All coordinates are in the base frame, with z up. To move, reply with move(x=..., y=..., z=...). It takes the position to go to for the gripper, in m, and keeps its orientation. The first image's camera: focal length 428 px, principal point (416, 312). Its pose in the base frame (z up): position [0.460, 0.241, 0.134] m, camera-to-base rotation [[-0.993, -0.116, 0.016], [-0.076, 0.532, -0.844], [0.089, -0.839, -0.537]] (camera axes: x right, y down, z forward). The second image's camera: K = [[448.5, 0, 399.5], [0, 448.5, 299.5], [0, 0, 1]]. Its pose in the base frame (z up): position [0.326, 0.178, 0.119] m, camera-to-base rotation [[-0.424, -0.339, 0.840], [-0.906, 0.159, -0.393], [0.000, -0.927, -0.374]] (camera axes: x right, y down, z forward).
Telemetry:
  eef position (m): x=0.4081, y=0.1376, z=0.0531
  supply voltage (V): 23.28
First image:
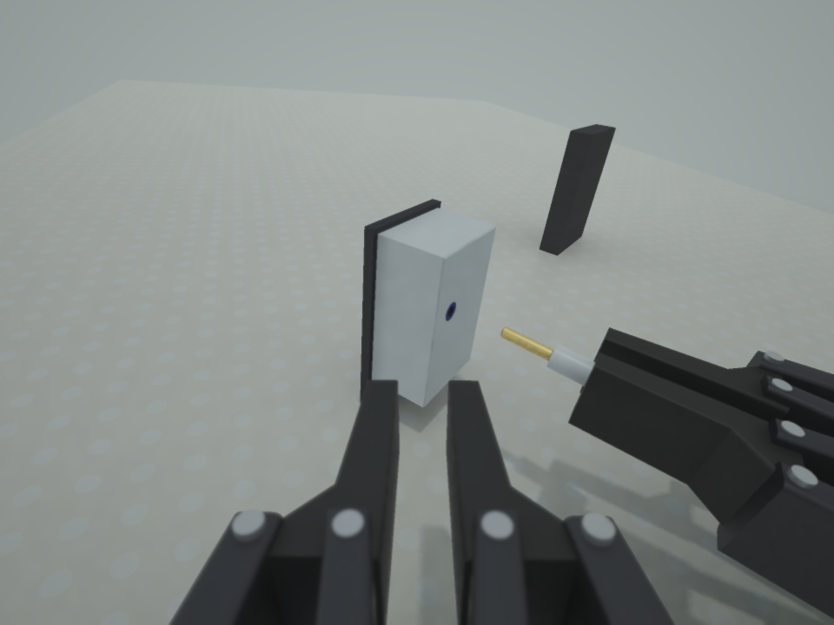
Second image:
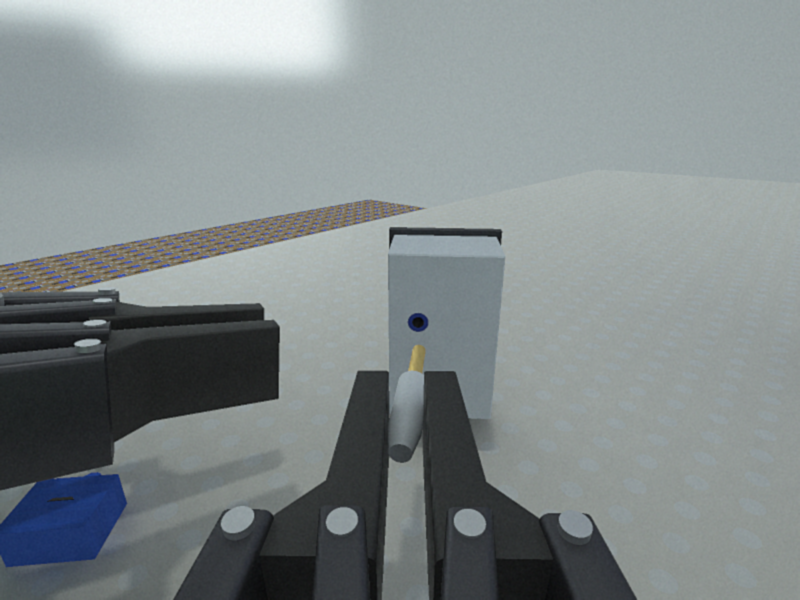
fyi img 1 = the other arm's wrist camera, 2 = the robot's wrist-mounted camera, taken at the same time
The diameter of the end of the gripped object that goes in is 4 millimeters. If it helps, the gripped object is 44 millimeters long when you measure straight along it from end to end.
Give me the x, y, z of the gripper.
x=0.4081, y=0.1376, z=0.0531
